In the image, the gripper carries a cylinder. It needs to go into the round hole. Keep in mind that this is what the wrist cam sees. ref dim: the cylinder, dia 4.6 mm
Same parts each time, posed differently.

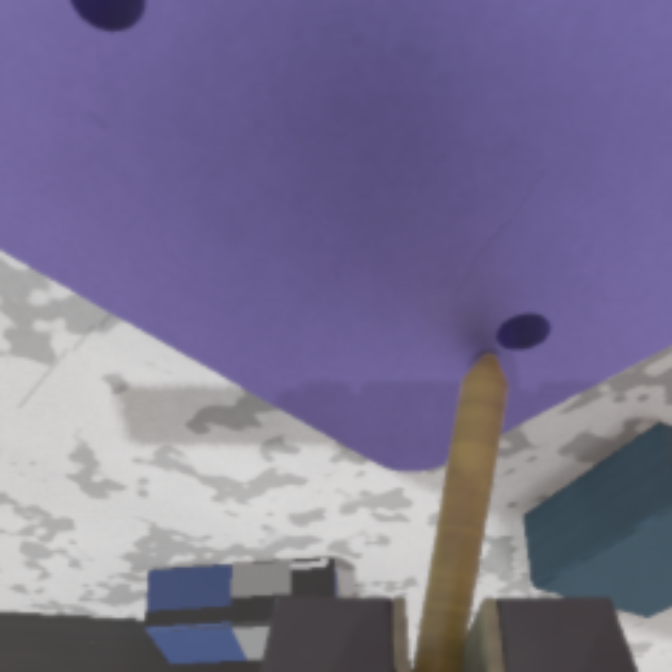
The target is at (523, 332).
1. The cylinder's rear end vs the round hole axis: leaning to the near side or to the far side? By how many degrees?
Far side, 14°
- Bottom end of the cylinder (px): (489, 356)

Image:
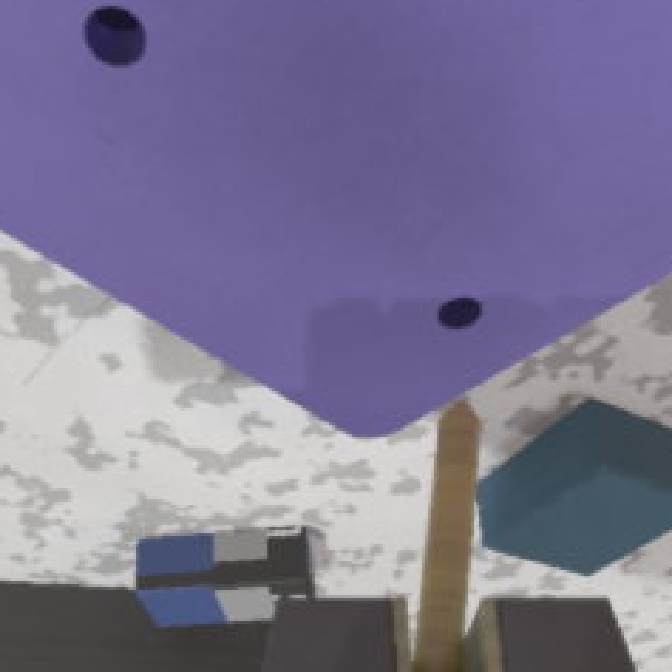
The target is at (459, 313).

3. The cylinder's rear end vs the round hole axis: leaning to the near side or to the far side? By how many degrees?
Near side, 4°
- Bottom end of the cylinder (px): (461, 404)

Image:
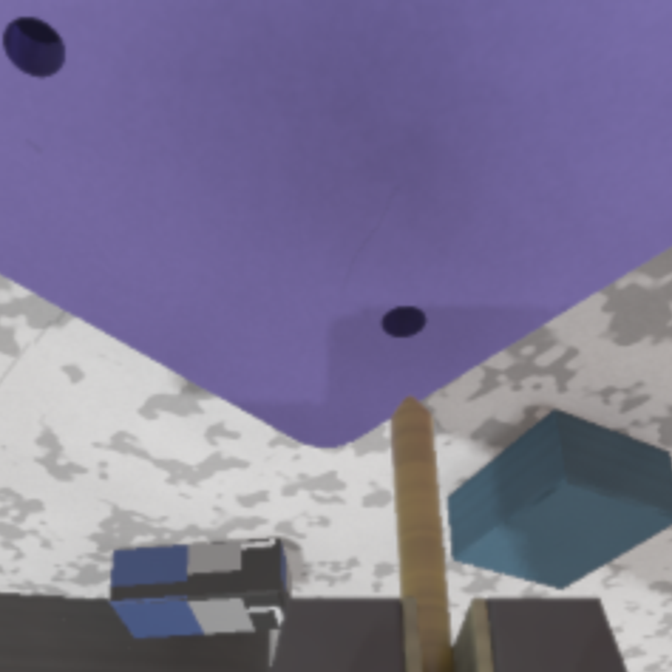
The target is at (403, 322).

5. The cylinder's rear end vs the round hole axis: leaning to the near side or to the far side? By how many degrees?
0°
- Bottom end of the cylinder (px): (409, 400)

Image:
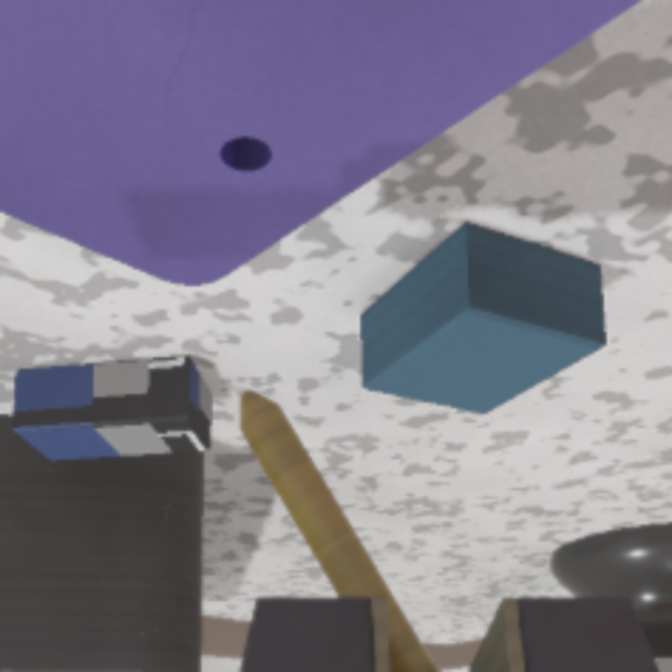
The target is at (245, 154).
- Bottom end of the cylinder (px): (246, 393)

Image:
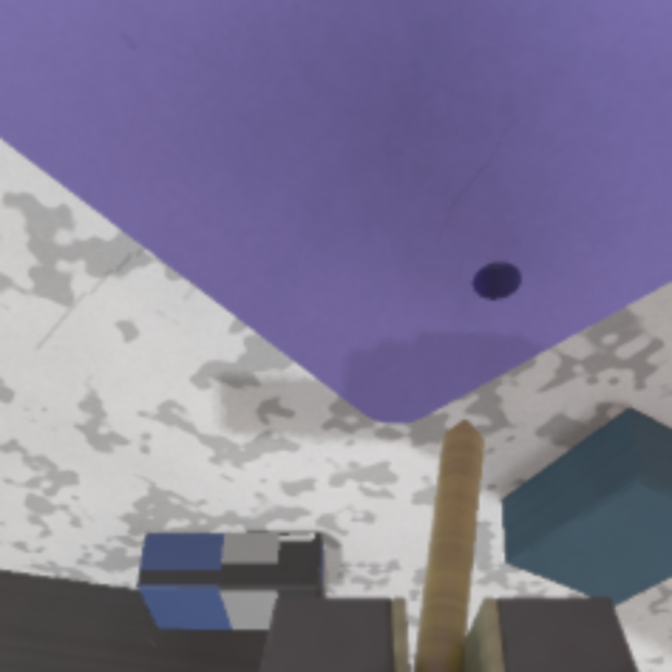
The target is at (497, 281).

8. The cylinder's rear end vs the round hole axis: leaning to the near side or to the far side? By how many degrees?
Near side, 6°
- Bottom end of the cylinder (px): (464, 424)

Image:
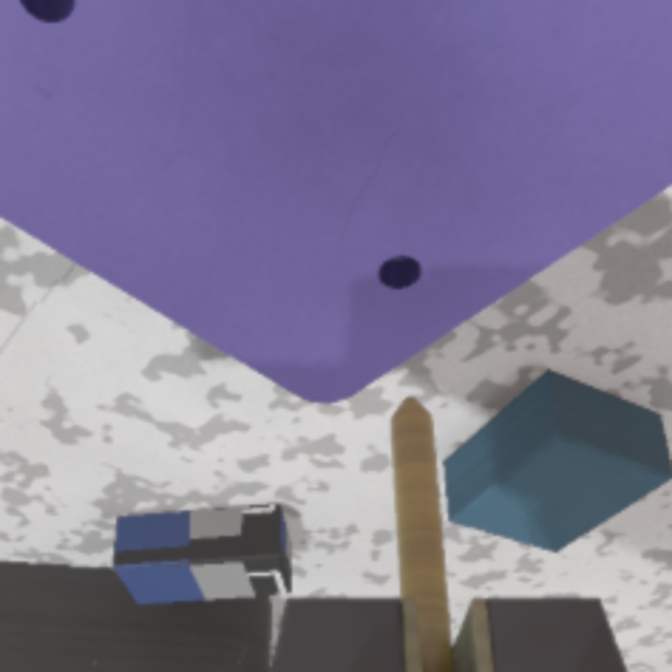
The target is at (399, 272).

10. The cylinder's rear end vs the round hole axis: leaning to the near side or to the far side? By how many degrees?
0°
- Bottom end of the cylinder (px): (409, 400)

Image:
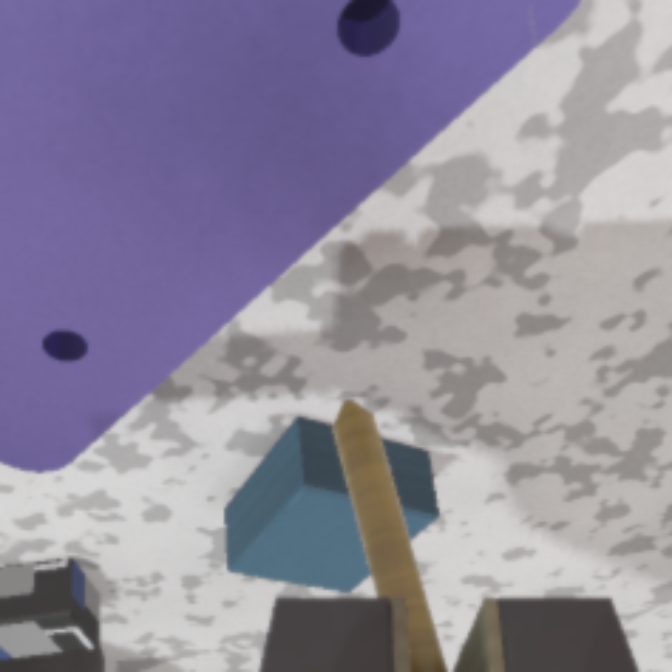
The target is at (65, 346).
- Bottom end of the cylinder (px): (348, 403)

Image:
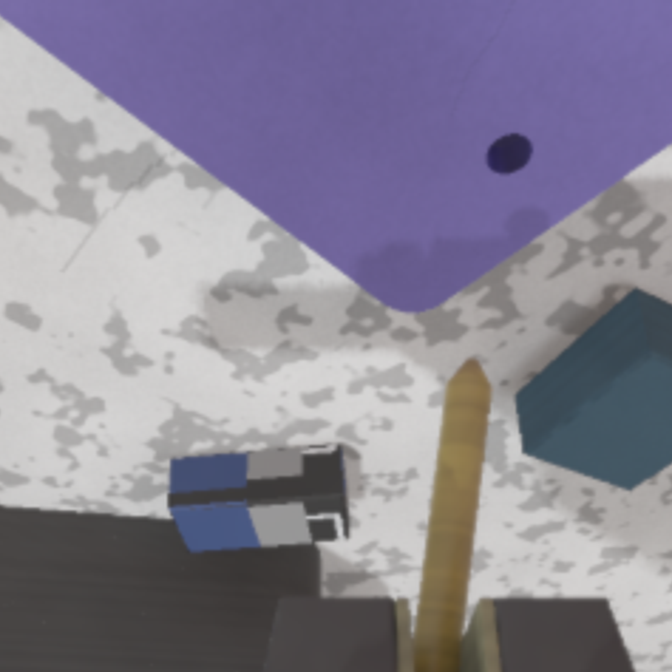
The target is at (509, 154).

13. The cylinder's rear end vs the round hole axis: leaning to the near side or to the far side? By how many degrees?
Far side, 13°
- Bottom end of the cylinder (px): (472, 361)
